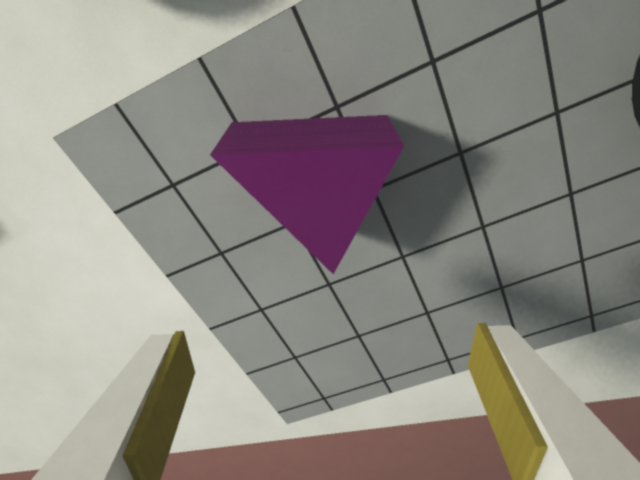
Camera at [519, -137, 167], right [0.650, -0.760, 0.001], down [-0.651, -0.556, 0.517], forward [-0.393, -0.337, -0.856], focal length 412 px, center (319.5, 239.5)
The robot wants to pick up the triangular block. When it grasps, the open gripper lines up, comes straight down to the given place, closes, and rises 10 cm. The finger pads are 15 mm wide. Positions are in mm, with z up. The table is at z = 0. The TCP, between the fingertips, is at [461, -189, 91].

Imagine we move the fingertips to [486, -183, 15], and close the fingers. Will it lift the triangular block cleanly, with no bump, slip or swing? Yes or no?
No

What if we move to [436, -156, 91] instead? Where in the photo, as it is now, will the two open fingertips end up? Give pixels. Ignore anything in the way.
[25, 343] and [308, 336]

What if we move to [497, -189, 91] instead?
[276, 262] and [602, 253]
